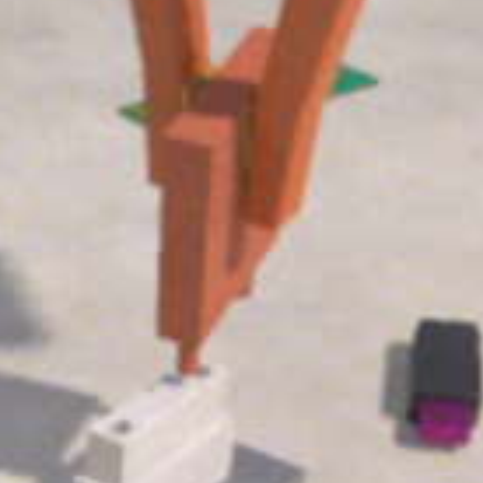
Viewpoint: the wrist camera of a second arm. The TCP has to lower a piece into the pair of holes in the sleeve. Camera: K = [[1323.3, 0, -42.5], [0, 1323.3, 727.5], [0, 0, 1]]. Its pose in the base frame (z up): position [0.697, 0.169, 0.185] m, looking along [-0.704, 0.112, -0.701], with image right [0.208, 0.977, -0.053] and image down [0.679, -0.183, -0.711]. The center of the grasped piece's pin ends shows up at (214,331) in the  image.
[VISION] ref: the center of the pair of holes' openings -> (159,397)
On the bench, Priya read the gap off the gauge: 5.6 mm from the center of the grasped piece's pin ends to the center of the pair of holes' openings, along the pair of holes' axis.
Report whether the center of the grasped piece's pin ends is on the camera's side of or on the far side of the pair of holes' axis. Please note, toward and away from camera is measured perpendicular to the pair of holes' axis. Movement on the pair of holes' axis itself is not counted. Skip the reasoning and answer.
Far side
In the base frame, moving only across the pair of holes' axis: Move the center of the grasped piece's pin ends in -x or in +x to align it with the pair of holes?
+x
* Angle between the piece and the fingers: 0°
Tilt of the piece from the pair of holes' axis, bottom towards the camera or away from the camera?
Away
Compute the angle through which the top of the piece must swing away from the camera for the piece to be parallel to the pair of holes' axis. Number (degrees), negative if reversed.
+10
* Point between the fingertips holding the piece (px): (222,195)
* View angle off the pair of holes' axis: 59°
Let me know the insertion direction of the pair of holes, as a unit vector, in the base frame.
[0.00, 0.00, -1.00]
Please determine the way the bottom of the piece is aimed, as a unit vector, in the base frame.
[-0.16, 0.08, -0.98]
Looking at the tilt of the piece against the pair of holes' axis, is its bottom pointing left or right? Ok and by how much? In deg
Right, 1°
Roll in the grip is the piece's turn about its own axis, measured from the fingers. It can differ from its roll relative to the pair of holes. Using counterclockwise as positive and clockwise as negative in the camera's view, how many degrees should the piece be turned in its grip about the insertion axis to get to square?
-11°
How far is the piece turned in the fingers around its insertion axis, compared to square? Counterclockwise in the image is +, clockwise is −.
11°
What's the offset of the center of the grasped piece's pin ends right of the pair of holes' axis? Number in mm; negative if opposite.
+10.7
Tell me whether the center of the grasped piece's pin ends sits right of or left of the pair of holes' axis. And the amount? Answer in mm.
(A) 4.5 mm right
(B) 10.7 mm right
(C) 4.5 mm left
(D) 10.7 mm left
B
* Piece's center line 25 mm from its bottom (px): (222,231)
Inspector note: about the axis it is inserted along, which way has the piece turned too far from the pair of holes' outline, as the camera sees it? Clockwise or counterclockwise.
counterclockwise
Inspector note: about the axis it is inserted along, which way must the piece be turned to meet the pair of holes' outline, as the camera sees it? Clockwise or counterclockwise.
clockwise
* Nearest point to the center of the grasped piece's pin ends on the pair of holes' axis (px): (160,373)
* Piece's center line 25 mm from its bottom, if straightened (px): (224,219)
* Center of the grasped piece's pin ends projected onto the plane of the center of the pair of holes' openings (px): (212,355)
